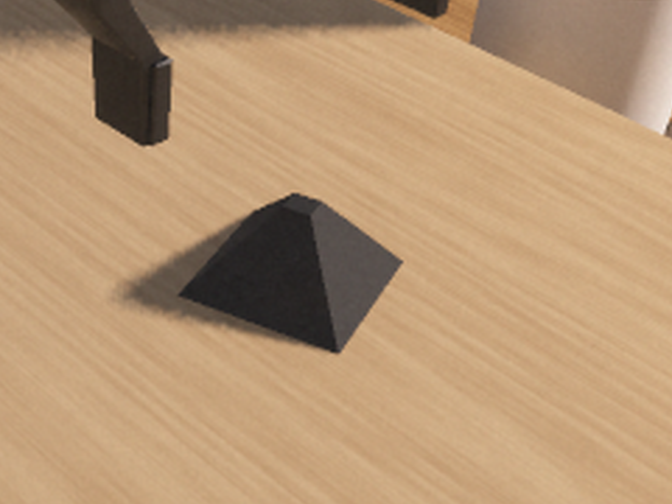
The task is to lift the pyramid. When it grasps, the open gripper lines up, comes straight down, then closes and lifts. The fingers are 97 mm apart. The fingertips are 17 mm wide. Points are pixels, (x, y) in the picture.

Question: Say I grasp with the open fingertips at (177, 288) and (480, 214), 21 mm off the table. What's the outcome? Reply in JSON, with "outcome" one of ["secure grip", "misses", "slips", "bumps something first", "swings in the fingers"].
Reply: {"outcome": "slips"}
